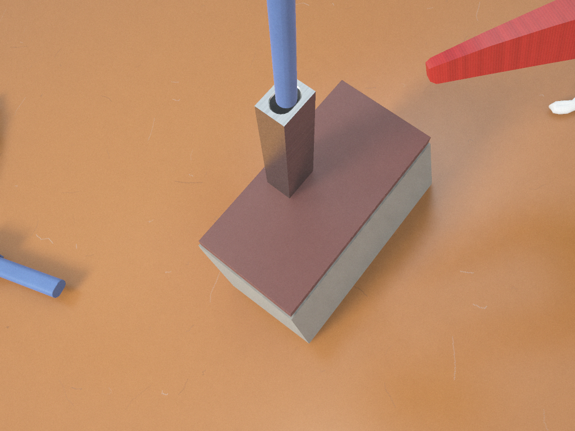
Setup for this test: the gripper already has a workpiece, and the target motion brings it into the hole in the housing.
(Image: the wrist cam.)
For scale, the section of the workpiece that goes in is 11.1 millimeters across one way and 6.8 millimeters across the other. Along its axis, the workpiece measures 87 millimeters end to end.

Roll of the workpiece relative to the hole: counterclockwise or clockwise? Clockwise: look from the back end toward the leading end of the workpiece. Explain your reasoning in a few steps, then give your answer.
Across its leading end, its midline runs from x=275, y=93 to x=297, y=93
Matched to the hole, that would run from x=278, y=87 to x=294, y=99
So it's rolled about 39° counterclockwise
So: Counterclockwise
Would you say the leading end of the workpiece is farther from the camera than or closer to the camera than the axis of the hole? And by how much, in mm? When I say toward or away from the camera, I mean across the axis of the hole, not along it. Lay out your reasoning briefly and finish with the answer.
Leading end at x=286, y=93, hole at x=285, y=98
Gap along the axis ≈ 16.6 mm
Pushed straight in, it lands at x=288, y=120
Its miss has a component of 21.9 px closer to the camera
Scale that way ≈ 2.52 px/mm
Offset = 21.9 / 2.52 = 8.7 mm
So: 8.7 mm closer
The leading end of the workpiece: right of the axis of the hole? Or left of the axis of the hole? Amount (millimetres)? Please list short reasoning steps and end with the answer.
Leading end at x=286, y=93, hole at x=285, y=98
Gap along the axis ≈ 16.6 mm
Pushed straight in, it lands at x=288, y=120
Its miss has a component of 1.5 px right
Scale that way ≈ 2.89 px/mm
Offset = 1.5 / 2.89 = 0.5 mm
So: 0.5 mm right
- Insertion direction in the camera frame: [0.03, 0.35, 0.94]
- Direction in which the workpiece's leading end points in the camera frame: [0.02, 0.35, 0.94]
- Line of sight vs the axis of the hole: 32 degrees
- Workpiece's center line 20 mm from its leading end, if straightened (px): x=284, y=53
